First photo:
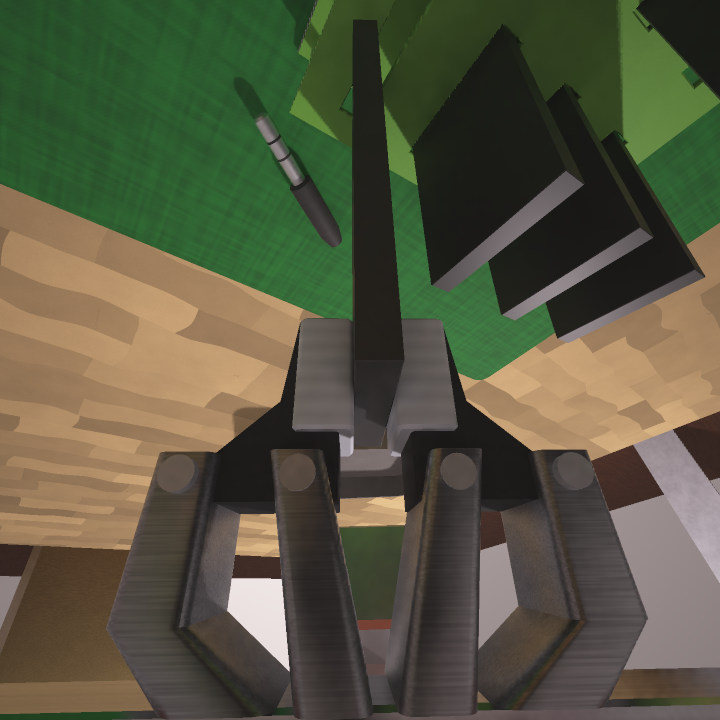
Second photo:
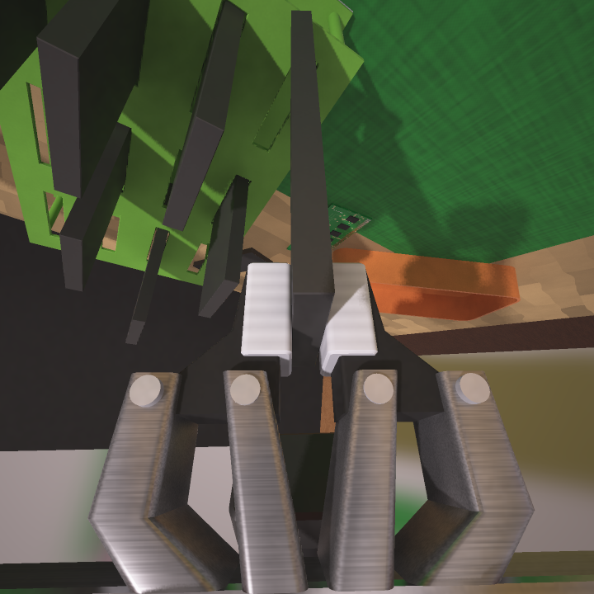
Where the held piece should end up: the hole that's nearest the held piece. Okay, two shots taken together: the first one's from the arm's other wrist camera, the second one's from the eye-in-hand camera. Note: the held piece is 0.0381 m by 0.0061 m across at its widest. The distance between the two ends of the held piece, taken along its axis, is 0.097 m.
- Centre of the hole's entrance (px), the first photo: (387, 50)
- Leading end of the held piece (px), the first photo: (362, 101)
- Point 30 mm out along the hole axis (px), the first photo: (393, 110)
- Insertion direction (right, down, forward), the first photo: [-0.01, -0.87, 0.49]
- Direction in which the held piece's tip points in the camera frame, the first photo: [-0.01, -0.87, 0.49]
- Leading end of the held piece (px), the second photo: (299, 79)
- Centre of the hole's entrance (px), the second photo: (281, 108)
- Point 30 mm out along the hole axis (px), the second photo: (280, 158)
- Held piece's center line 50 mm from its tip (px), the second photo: (302, 176)
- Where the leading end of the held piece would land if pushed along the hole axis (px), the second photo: (299, 75)
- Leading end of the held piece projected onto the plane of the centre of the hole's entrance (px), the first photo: (362, 96)
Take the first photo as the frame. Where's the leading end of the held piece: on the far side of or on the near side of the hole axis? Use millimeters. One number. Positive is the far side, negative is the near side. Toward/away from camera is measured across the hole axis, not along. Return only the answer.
+10.8
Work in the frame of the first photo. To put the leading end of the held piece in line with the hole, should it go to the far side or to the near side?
Near side
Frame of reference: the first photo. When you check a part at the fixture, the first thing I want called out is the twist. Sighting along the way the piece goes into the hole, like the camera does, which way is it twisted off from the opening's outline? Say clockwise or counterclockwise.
counterclockwise
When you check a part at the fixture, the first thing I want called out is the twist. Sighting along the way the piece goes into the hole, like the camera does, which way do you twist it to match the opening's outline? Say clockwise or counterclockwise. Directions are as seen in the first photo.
clockwise
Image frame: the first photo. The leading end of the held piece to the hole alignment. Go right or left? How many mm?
Right, 7.9 mm
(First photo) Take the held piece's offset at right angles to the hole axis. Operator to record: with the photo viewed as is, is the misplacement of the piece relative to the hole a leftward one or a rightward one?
Leftward
